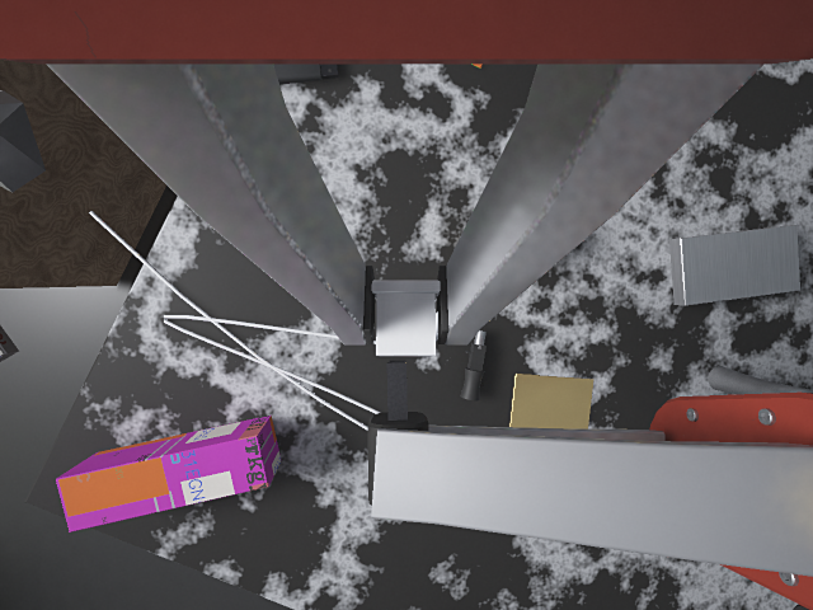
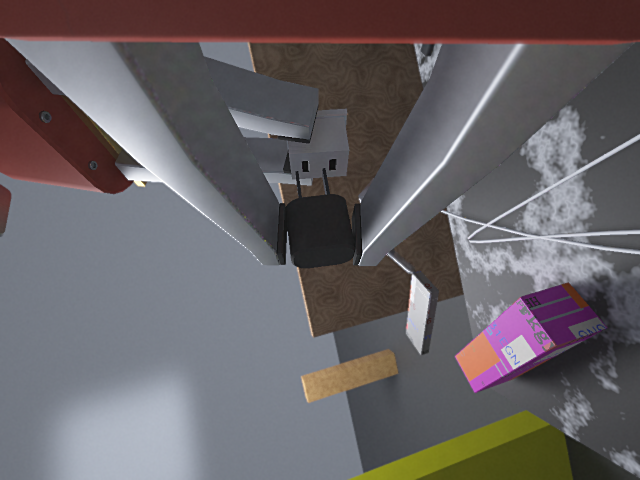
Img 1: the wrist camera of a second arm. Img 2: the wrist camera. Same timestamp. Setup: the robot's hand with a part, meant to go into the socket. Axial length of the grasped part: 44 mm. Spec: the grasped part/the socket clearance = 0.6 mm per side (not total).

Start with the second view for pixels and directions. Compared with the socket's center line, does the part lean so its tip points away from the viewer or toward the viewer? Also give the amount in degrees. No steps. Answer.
Away, 1.2°
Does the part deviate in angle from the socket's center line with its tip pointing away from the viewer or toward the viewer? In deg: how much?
Away, 1.2°
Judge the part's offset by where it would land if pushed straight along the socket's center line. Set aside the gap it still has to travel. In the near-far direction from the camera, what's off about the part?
It's too far from the camera.
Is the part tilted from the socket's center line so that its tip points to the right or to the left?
Left
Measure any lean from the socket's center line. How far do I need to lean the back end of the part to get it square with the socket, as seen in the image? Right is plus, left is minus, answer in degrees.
-3.1°
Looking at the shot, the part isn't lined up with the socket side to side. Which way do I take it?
Right
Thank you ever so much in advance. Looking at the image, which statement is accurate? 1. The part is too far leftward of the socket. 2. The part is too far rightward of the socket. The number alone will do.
1
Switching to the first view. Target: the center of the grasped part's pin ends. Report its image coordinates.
(397, 360)
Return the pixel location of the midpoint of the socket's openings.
(406, 355)
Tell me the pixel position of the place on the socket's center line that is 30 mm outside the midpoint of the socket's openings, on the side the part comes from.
(406, 444)
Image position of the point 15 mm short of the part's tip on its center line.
(398, 405)
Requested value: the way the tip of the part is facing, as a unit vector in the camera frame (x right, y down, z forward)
[-0.02, -1.00, 0.09]
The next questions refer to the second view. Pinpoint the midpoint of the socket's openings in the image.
(319, 165)
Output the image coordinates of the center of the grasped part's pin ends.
(310, 173)
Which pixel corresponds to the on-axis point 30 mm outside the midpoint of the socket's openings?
(325, 221)
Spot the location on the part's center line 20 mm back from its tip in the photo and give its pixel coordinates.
(316, 208)
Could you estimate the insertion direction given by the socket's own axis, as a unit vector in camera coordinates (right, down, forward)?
[-0.09, -0.90, 0.42]
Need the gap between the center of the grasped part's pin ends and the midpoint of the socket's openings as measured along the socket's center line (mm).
1.8 mm
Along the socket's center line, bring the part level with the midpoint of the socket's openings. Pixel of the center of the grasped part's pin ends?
(310, 170)
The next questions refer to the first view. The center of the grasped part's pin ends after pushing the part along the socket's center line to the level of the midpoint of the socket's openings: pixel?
(397, 355)
